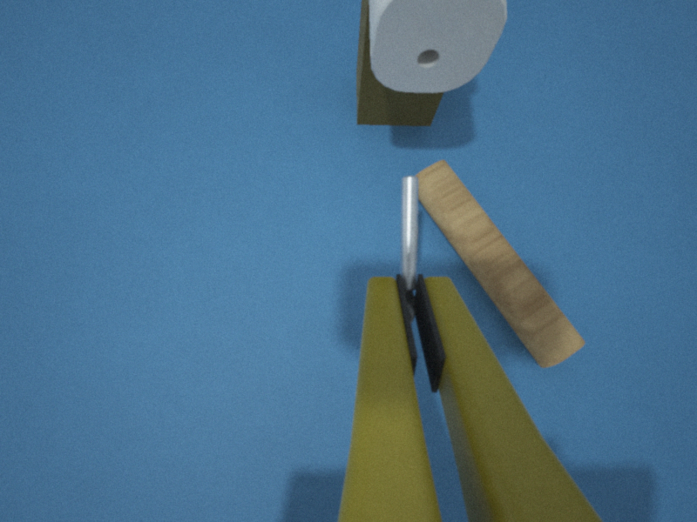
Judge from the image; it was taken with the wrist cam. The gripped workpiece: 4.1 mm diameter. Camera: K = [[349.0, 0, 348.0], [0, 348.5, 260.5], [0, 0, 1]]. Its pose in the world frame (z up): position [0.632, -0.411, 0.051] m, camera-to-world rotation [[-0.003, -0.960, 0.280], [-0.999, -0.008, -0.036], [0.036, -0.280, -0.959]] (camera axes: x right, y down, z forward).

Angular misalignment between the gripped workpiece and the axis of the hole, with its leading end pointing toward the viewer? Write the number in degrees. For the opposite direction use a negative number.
19

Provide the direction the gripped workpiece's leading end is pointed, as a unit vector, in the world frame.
[0.94, 0.00, 0.34]

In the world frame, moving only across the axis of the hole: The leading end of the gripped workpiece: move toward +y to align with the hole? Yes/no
No

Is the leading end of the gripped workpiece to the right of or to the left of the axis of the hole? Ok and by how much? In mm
Left, 6 mm

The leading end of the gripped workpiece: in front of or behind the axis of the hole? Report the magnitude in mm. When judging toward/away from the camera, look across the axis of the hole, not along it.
Behind, 10 mm

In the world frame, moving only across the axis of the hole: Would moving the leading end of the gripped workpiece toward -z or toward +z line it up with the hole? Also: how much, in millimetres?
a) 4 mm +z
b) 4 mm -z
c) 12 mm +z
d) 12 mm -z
c

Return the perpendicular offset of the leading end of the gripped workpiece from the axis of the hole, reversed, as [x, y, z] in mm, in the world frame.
[0.0, -3.0, 11.5]
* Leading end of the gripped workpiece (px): [409, 177]
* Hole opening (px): [428, 58]
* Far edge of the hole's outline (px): [428, 67]
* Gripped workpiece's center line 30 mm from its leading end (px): [407, 301]
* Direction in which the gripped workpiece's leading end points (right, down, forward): [0.01, -1.00, -0.06]
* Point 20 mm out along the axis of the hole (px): [434, 134]
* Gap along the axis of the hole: 23 mm
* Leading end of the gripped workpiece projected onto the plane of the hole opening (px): [405, 96]
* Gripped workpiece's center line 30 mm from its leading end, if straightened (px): [417, 302]
